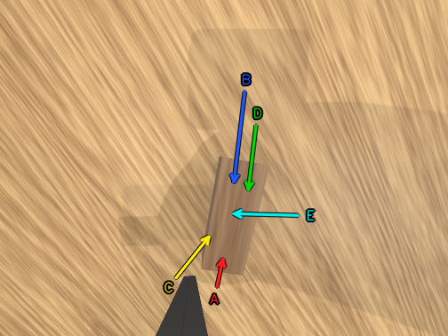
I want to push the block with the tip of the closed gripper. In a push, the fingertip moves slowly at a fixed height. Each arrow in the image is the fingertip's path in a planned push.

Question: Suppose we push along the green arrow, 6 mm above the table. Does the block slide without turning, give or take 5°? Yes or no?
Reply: No
